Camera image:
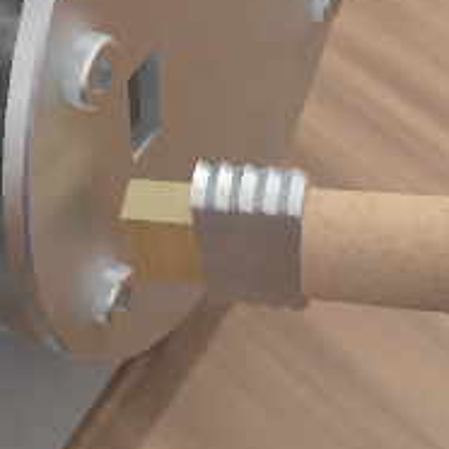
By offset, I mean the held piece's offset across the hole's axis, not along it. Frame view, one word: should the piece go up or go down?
up

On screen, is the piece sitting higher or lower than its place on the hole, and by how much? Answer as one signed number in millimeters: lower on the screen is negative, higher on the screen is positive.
-11 mm

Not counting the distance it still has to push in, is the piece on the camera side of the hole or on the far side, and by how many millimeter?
On the camera side, 1 mm.

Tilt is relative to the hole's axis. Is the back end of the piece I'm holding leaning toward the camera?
No.

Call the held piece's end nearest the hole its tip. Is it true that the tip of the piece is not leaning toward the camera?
No

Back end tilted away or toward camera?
away

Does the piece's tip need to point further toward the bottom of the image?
No

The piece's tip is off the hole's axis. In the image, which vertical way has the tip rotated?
Down
